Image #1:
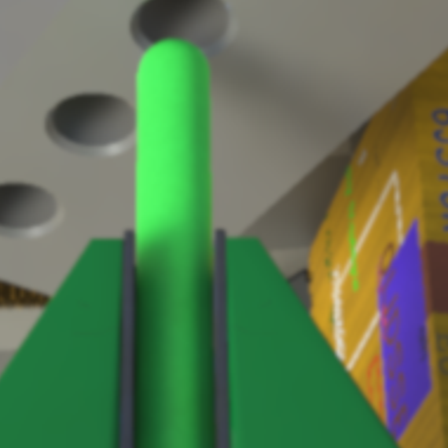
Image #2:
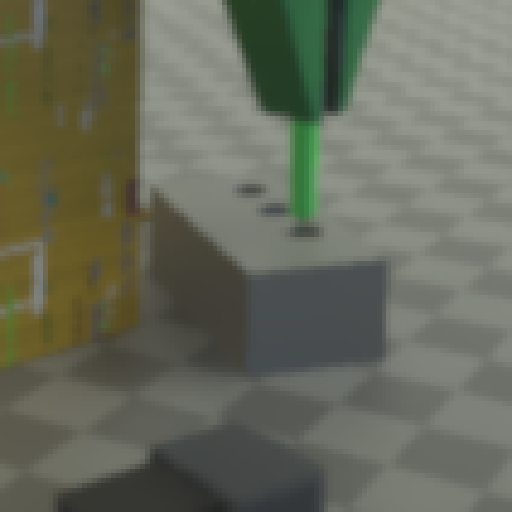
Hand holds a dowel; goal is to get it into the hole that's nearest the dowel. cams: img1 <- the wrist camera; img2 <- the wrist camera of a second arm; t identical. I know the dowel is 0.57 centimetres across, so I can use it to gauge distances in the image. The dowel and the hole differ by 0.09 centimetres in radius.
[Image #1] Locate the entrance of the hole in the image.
(183, 26)
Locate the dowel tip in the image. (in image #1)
(174, 48)
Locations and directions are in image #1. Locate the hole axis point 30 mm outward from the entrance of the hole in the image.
(185, 342)
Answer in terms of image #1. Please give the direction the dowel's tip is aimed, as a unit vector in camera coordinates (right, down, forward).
[0.02, -0.86, 0.50]
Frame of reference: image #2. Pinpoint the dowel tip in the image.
(302, 220)
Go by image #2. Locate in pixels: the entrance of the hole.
(302, 230)
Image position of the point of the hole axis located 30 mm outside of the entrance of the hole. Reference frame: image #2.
(305, 87)
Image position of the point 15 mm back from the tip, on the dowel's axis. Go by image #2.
(304, 149)
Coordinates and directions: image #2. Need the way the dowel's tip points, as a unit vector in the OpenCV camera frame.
[-0.01, 0.99, 0.13]
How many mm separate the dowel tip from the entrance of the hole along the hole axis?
1.8 mm
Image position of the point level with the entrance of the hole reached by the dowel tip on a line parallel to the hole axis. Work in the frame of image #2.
(302, 228)
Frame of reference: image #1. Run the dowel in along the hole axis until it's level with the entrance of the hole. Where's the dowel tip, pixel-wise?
(174, 31)
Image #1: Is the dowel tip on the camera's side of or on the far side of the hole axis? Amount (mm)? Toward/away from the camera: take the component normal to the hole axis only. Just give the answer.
far side, 0.6 mm
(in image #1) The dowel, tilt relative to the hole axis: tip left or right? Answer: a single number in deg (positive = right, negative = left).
0
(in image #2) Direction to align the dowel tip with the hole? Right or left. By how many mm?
0.0 mm
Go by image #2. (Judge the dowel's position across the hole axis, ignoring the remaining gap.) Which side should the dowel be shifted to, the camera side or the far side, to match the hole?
The camera side, 1.0 mm.
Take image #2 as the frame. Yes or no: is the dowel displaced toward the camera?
No
